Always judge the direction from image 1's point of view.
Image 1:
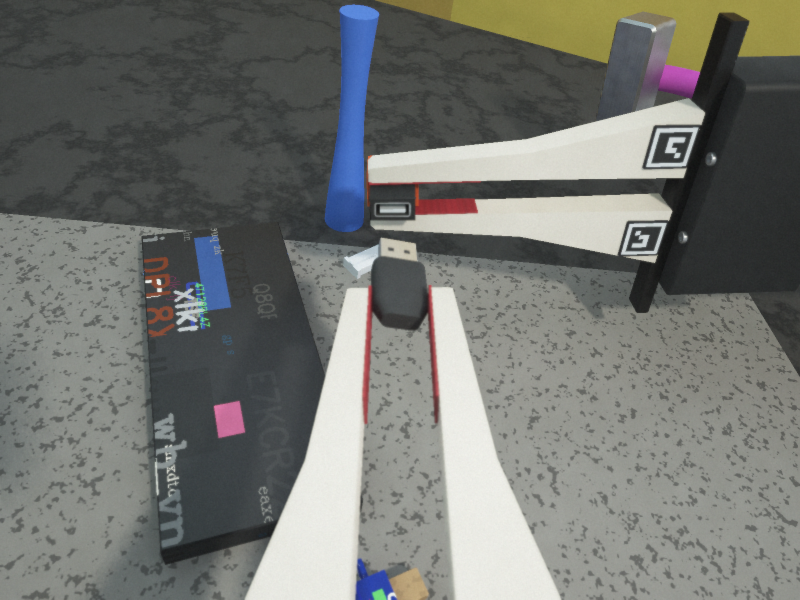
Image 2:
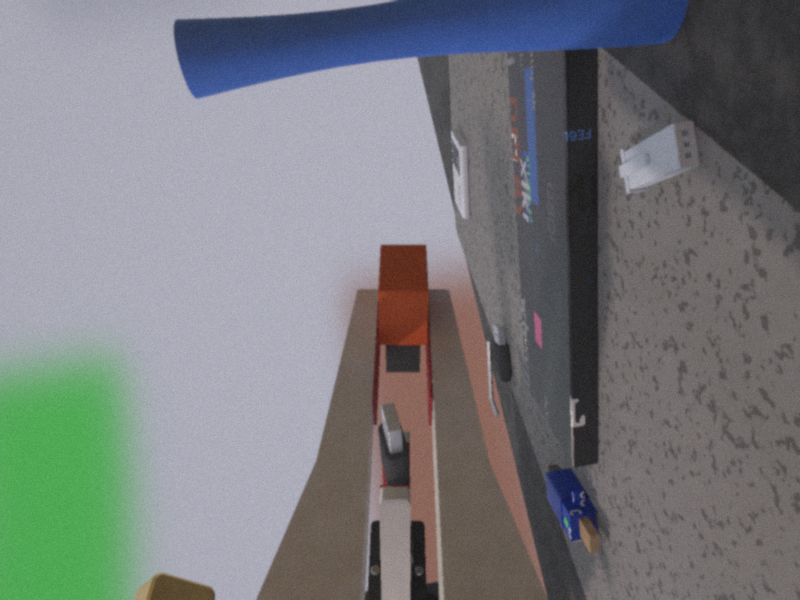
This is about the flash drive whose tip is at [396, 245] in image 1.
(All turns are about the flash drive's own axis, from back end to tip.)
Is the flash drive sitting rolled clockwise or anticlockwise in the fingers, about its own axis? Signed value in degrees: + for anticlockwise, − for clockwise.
-14
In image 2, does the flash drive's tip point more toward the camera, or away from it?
Toward
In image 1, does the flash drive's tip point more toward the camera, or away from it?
Away
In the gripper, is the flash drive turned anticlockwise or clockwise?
Clockwise
